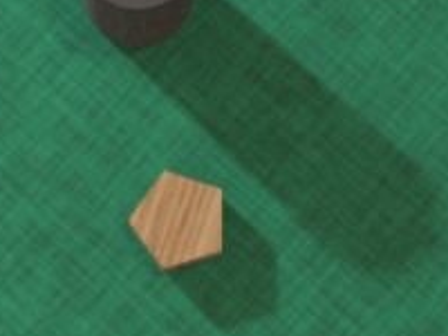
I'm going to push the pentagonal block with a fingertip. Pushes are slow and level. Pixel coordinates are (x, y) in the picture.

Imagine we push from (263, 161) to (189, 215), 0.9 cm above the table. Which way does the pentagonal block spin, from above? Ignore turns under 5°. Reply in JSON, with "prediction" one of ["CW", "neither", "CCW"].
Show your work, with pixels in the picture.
In the picture, it goes mostly left.
The center of mass is at (180, 221).
The push's line passes through the center of mass.
Pushing left, through the center of mass, slides it with almost no turn.
Answer: {"prediction": "neither"}
